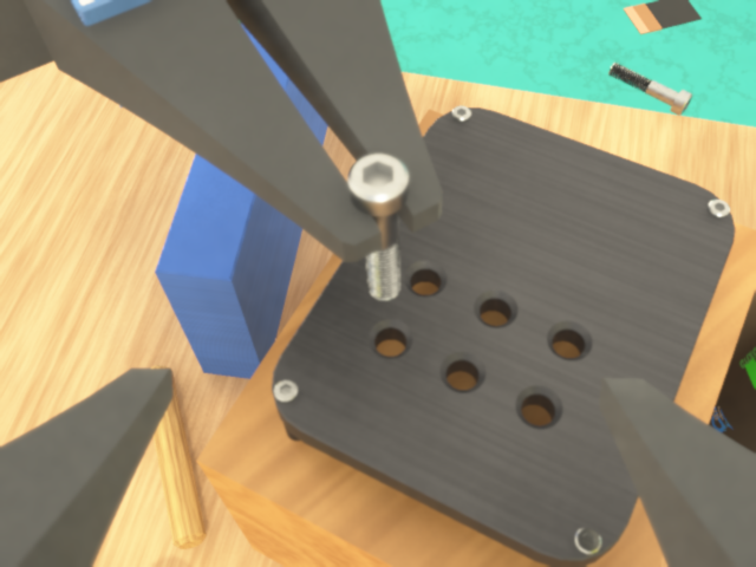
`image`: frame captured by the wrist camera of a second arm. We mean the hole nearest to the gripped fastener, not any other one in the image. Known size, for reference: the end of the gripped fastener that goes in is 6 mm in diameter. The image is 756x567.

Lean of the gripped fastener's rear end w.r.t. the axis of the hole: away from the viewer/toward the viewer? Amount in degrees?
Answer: 0 degrees

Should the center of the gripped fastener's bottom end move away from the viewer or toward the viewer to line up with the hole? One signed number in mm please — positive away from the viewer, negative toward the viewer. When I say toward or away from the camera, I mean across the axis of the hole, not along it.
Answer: -1

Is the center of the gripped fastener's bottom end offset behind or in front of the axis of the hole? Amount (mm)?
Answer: 1 mm behind
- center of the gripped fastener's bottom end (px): (384, 287)
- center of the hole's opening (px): (390, 338)
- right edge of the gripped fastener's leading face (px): (400, 287)
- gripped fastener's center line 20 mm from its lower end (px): (381, 225)
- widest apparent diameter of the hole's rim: 33 px
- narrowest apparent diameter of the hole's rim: 29 px
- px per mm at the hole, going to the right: 4.9
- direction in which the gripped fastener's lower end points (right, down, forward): [0.04, 0.52, 0.85]
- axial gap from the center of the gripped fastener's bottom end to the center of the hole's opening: 18 mm
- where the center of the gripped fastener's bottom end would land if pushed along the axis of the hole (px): (386, 333)
